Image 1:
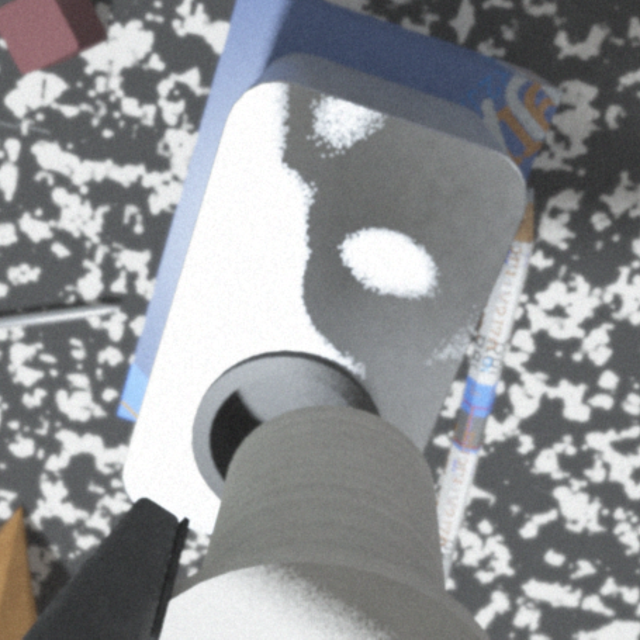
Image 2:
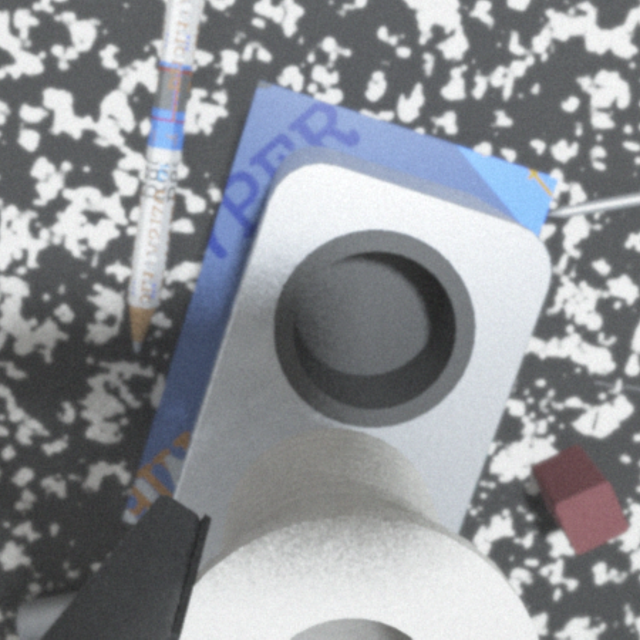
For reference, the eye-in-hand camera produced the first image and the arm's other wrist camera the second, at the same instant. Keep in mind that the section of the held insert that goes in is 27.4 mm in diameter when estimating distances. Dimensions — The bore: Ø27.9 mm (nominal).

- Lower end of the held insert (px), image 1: (329, 497)
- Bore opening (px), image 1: (286, 445)
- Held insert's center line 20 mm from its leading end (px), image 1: (320, 615)
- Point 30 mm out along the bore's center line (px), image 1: (267, 561)
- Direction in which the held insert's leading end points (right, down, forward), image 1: [0.06, -0.32, 0.95]
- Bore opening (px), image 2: (375, 331)
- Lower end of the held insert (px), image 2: (330, 529)
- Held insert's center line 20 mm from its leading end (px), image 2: (339, 621)
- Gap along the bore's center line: 36 mm
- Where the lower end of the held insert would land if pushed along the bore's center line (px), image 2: (321, 419)
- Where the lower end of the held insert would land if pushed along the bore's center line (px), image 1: (339, 367)

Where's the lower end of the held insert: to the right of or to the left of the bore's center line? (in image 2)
Left

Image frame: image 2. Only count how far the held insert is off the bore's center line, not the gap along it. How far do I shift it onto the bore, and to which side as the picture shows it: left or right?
12 mm to the right

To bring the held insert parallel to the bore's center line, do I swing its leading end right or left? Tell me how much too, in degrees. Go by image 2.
Right, 1 deg

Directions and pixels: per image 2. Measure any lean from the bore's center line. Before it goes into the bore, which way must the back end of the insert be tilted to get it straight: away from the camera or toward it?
The back end must be tilted 2° away from the camera.

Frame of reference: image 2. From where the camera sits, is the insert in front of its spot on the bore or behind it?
behind

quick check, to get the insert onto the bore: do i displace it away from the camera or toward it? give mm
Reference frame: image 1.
away from the camera, 17 mm

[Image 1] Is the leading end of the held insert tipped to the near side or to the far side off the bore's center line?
Near side

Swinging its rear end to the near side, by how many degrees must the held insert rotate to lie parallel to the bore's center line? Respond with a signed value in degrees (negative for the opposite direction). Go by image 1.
2
